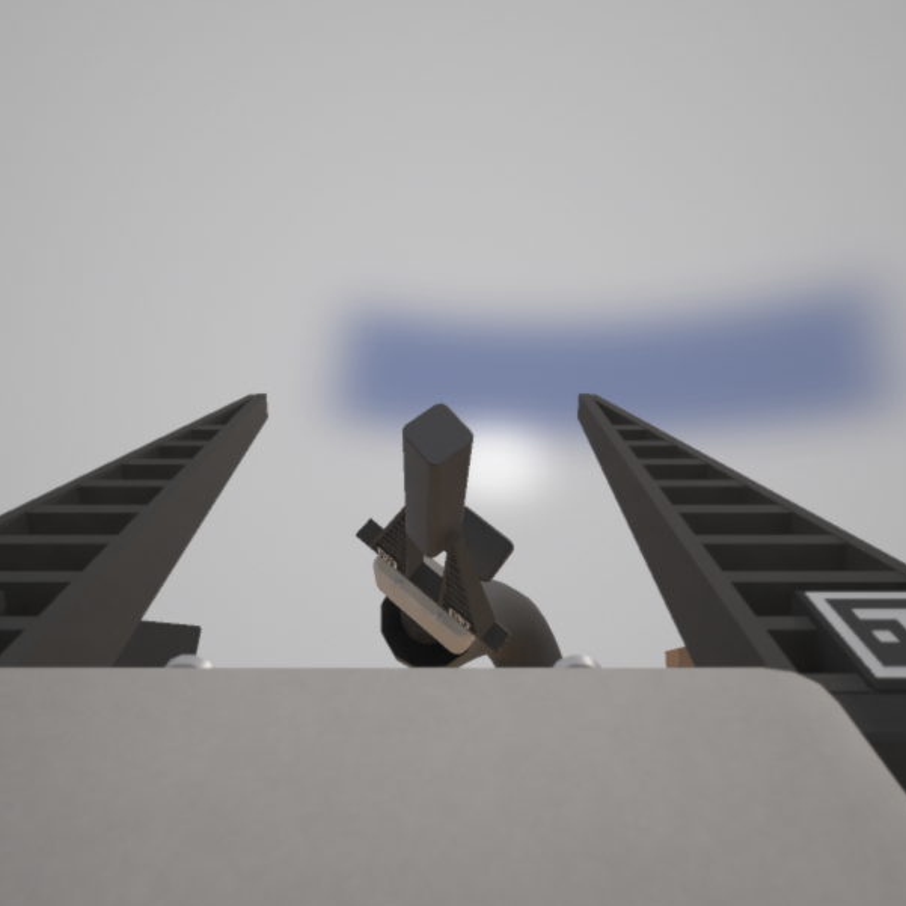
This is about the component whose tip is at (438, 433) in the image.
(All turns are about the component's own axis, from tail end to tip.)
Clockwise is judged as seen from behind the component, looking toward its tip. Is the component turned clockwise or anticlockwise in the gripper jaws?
anticlockwise

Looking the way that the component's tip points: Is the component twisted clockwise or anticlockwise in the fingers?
anticlockwise
